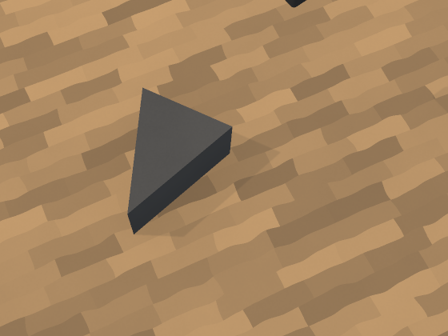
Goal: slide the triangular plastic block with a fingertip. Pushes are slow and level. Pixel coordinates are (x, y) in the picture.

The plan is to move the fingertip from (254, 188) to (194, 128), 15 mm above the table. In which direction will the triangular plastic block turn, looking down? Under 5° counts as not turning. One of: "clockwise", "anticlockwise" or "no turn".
anticlockwise
